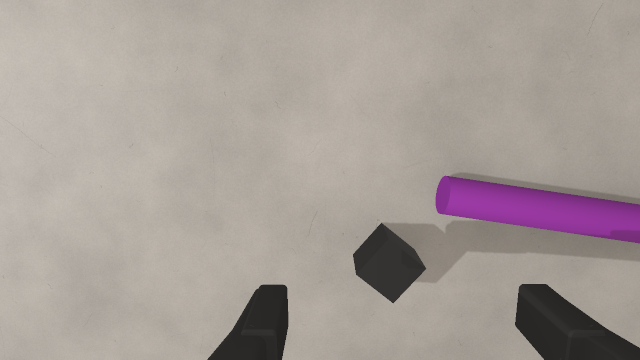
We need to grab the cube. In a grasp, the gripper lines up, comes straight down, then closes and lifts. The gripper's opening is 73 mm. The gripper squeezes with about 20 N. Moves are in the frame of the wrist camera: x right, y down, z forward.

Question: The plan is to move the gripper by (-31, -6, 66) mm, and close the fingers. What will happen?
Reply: A finger hits the cube on the way in.

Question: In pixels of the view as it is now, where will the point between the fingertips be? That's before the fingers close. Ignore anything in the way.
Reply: (309, 247)

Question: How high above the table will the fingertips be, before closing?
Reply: 7 mm
